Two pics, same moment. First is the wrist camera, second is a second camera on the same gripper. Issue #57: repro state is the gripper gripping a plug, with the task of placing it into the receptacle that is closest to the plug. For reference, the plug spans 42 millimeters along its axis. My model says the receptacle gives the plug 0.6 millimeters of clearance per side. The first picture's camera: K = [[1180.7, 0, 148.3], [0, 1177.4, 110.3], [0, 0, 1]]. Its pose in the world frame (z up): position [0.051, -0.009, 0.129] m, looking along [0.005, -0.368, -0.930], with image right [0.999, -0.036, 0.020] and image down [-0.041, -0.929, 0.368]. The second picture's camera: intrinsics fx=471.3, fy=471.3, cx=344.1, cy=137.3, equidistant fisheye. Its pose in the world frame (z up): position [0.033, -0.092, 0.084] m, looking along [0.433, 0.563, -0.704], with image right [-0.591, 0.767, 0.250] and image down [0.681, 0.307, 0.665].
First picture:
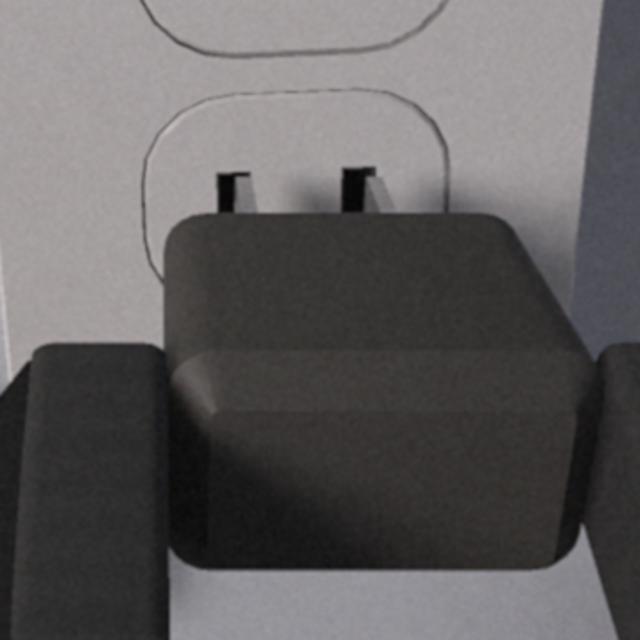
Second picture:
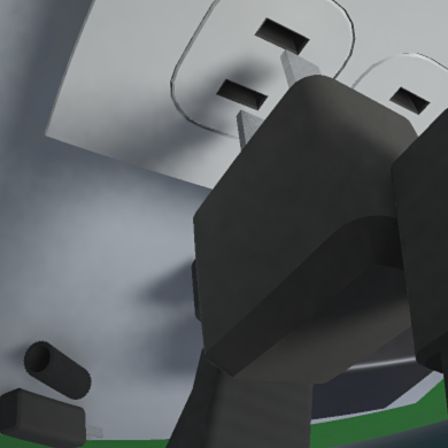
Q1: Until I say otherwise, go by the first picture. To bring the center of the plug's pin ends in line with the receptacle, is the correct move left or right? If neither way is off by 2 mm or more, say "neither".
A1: neither
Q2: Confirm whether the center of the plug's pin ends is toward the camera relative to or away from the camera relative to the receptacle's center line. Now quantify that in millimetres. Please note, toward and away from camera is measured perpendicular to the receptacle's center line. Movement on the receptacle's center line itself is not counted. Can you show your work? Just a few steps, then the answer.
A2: The first picture: tip at x=307, y=204, receptacle at x=295, y=206
The second picture: tip at x=275, y=90, receptacle at x=261, y=67
Let g be the gap along the axis, d the offset away from the first picture's camera, and s the offset to the right in the first picture
s ≈ 1.1 mm
In the first picture it looks 0.1 mm out along the axis: 0.46 g + 0.89 d - 0.01 s = 0.1
In the second picture it looks 4.1 mm out along the axis: 0.56 g - 0.35 d + 0.75 s = 4.1
Solving: g = 4.5 mm, d = -2.2 mm
=> Toward, 2.2 mm
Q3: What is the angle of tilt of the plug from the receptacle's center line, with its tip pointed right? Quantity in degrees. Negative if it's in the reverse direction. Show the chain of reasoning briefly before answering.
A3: Tip at x=307, y=204
30 mm back along its center line: x=356, y=384
If it were straight, that would be at x=364, y=381
The difference has a component of 8.7 px left
At about 13.43 px/mm, that's 8.7 / 13.43 = 0.6 mm
Its back end leans asin(0.6 / 30) = 1° that way, so its tip points right
=> +1
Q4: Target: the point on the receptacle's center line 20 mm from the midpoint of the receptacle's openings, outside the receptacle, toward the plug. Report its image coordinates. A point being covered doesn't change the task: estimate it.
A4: x=327, y=308
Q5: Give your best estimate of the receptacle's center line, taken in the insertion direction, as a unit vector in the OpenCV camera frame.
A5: [-0.02, -0.37, 0.93]
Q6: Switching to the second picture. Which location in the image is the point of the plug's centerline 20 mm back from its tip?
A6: x=299, y=180
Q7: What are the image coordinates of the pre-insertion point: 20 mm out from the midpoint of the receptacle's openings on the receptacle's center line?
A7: x=279, y=151
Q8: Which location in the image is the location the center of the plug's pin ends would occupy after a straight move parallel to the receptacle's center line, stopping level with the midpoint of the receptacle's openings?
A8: x=272, y=74
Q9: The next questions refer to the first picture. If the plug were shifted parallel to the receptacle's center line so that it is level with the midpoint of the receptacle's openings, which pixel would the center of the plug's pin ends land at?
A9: x=300, y=185
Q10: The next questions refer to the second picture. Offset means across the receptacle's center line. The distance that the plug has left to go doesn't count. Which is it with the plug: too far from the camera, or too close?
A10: Too far from the camera, 1.9 mm.
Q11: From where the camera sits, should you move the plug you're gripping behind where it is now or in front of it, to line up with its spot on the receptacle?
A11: In front
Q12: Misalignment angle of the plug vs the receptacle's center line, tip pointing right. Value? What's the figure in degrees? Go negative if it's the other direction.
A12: 0
